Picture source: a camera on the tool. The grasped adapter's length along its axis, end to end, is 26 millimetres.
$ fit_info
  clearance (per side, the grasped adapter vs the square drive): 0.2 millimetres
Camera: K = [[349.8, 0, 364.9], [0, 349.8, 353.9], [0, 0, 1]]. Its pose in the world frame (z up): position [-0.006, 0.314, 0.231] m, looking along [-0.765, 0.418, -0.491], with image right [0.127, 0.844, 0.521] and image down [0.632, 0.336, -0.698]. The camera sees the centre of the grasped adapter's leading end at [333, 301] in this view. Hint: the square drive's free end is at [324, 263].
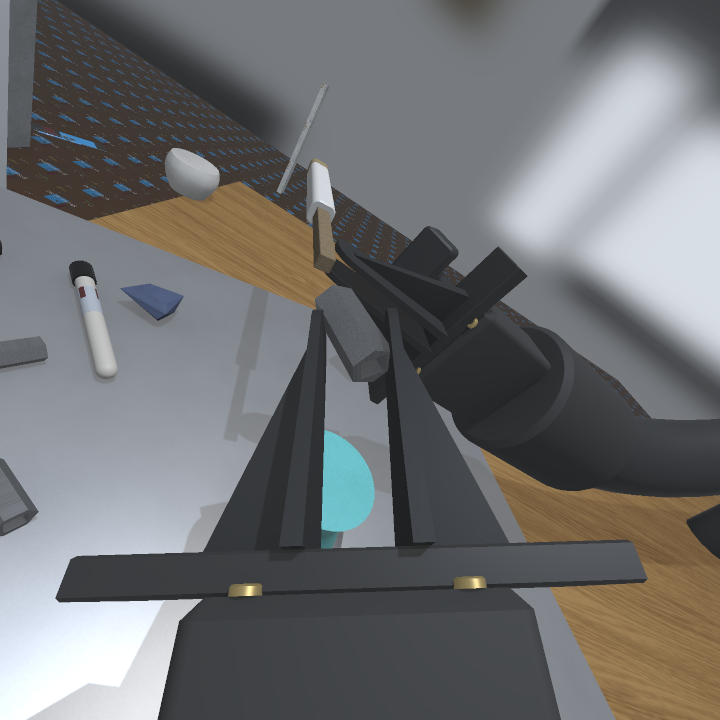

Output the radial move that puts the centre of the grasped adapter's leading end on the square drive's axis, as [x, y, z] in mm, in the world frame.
[0.0, 0.2, -3.5]

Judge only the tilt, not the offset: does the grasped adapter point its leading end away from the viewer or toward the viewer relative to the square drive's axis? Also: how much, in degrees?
11 degrees toward

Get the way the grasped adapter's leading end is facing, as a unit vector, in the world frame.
[-0.93, -0.36, -0.01]

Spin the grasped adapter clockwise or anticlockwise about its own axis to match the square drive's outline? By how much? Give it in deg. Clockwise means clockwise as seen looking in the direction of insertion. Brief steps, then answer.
Across its leading end, its midline runs from [315, 306] to [350, 296]
Matched to the square drive, that would run from [317, 298] to [348, 304]
So it's rolled about 30° anticlockwise
=> 30 degrees clockwise

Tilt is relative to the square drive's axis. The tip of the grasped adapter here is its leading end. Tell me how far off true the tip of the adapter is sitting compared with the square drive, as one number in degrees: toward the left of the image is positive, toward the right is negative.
18°

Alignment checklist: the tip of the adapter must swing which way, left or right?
right

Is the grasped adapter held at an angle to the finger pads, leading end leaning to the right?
no

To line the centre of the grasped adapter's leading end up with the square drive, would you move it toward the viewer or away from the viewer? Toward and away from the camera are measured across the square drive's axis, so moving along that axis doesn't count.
away

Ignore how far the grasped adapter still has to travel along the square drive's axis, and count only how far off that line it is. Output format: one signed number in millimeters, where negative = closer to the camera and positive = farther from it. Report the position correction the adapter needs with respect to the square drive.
3.1
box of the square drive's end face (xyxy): [314, 254, 334, 273]
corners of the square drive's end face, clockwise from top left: [321, 254], [334, 260], [328, 273], [314, 267]
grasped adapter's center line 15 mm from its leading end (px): [354, 336]
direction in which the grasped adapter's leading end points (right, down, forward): [-0.43, -0.70, 0.57]
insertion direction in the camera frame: [-0.12, -0.64, 0.76]
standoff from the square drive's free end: 31.7 mm
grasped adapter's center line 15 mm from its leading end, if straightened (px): [336, 331]
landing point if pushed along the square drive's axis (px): [328, 255]
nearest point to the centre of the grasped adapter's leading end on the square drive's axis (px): [328, 310]
